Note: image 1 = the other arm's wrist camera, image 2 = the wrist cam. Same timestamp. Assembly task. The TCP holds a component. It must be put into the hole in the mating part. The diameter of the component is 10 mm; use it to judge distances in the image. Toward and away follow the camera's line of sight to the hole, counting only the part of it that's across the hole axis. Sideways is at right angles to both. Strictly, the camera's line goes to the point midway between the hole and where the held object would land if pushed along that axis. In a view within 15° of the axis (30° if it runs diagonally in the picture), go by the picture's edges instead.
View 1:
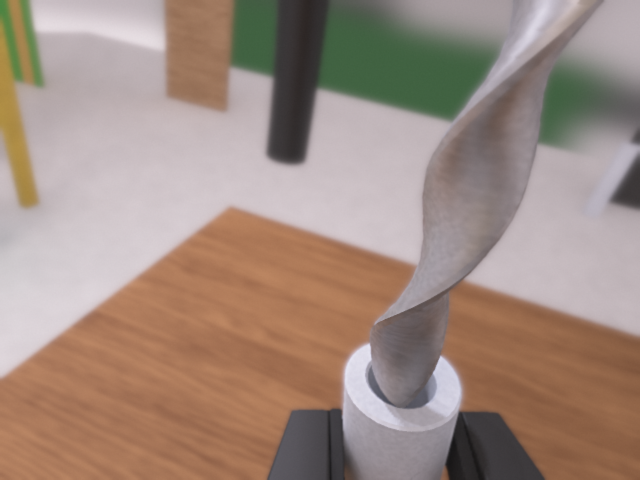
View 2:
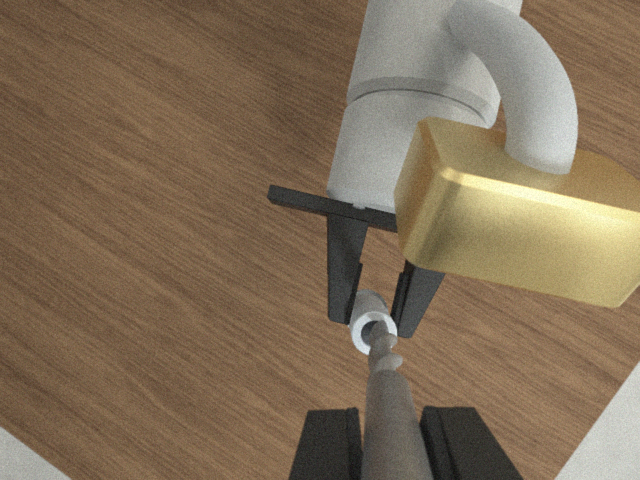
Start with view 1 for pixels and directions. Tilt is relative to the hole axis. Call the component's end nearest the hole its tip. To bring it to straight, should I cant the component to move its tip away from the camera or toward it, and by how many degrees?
Tip toward the camera, 3°
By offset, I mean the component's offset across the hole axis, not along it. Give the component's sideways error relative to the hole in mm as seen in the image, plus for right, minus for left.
-1.8 mm
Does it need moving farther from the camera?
Yes.
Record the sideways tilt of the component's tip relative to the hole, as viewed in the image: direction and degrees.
Left, 11°
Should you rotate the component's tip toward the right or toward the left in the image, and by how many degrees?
Toward the right, 11°
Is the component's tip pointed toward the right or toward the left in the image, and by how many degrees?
Toward the left, 11°
